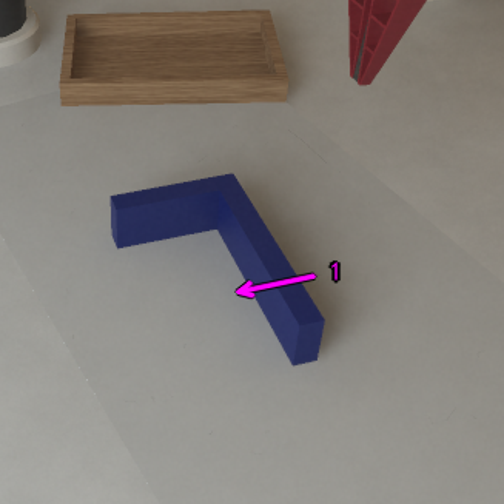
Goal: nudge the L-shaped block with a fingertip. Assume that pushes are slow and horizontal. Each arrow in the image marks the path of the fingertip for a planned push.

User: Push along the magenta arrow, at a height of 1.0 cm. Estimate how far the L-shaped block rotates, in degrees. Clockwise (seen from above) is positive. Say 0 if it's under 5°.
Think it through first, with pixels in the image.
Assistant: The push goes from [313, 276] to [239, 291].
In the image, it goes mostly left.
The center of mass is at [227, 244]. Projected to the push's height, it's at [226, 251].
The push's line passes below the center of mass.
Pushing left, below the center of mass, turns it clockwise.
Answer: 20
